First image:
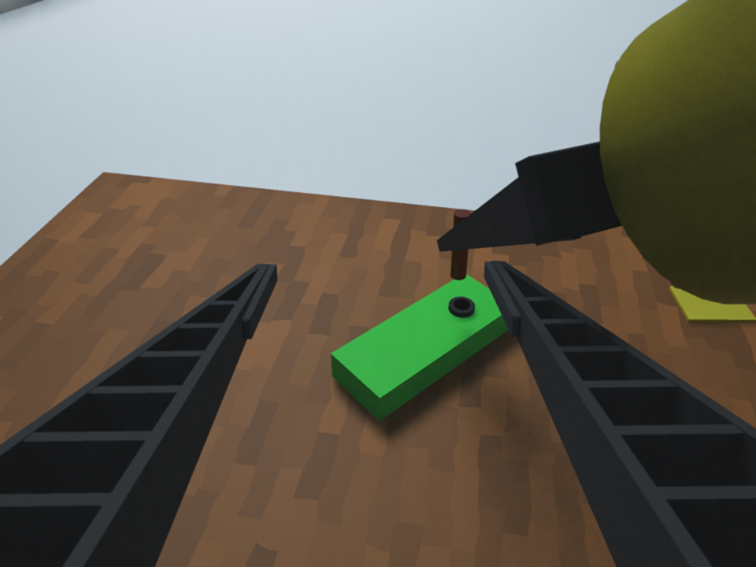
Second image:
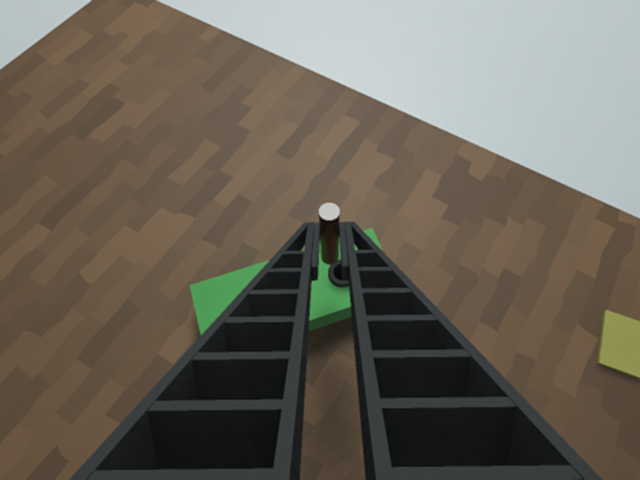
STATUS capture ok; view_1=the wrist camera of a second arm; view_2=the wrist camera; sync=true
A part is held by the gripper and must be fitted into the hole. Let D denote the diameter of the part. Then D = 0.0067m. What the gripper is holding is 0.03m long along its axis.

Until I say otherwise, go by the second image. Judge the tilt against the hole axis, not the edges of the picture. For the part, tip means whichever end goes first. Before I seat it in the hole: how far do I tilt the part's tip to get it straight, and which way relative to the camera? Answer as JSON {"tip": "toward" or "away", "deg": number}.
{"tip": "away", "deg": 4}
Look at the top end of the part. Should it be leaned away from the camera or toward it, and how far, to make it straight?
Toward the camera, 4 degrees
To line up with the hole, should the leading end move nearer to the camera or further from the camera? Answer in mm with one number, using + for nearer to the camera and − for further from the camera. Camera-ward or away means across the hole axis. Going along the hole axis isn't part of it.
-2.5
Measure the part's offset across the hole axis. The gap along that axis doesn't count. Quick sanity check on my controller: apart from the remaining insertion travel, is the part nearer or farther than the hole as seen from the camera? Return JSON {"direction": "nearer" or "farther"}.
{"direction": "nearer"}
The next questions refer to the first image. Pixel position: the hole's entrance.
(461, 304)
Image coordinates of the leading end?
(458, 275)
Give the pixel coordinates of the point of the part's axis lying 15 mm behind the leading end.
(460, 245)
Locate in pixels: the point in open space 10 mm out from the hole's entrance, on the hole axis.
(464, 287)
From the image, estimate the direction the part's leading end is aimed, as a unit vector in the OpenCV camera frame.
[0.02, 0.82, 0.58]
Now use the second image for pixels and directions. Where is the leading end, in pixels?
(329, 256)
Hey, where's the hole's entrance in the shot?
(342, 271)
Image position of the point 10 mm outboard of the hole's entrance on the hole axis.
(342, 261)
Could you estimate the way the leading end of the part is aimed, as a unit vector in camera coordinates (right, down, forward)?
[0.01, 0.53, 0.85]
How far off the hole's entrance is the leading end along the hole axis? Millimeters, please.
19.7 mm
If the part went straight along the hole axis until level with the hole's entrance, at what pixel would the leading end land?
(329, 277)
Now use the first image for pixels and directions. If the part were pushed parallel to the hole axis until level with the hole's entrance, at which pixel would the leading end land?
(454, 310)
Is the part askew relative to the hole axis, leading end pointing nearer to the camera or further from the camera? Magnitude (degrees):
3° nearer
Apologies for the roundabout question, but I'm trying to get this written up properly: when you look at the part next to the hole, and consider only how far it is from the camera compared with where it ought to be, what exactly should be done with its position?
Move it farther from the camera
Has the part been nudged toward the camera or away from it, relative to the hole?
Toward it
